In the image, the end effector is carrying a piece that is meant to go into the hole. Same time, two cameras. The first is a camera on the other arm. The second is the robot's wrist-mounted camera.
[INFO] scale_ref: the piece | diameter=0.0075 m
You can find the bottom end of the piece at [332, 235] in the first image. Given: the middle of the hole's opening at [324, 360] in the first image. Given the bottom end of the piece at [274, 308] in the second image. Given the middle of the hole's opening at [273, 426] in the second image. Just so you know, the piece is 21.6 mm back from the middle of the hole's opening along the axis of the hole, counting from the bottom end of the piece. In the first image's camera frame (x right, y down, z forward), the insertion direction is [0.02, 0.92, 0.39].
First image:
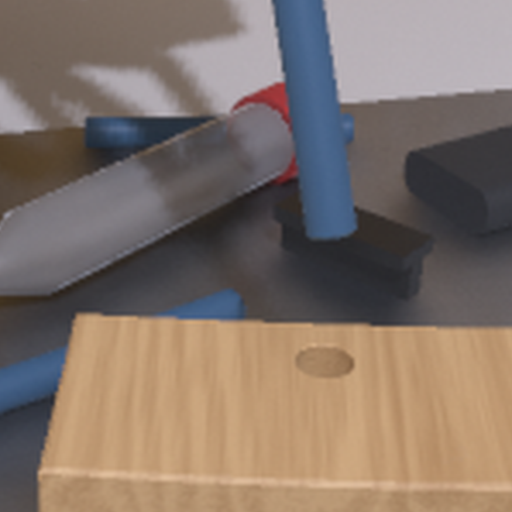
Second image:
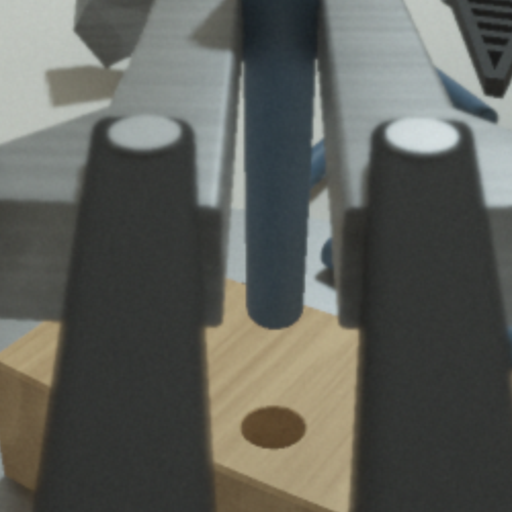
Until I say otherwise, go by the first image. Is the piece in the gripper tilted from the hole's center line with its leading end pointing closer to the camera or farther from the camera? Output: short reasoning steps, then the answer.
If it were straight, the piece would be seen about 62° from end-on
It's seen about 79° from end-on
Its upper end leans 79 - 62 = 17° farther from the camera, so its leading end points closer to the camera
=> closer
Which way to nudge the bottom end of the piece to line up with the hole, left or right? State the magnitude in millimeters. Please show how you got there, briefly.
Leading end at [332, 235], hole at [324, 360]
Gap along the axis ≈ 21.6 mm
Pushed straight in, it lands at [321, 357]
Its miss has a component of 3.2 px left
Scale that way ≈ 6.44 px/mm
Offset = 3.2 / 6.44 = 0.5 mm
=> right, 0.5 mm
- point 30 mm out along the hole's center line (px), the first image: [339, 186]
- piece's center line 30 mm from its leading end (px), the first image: [302, 32]
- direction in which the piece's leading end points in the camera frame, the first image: [0.16, 0.98, 0.07]
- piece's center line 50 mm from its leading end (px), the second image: [280, 20]
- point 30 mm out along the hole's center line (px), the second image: [276, 251]
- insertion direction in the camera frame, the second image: [0.00, 0.95, 0.31]
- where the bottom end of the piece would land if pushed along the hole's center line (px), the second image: [272, 431]
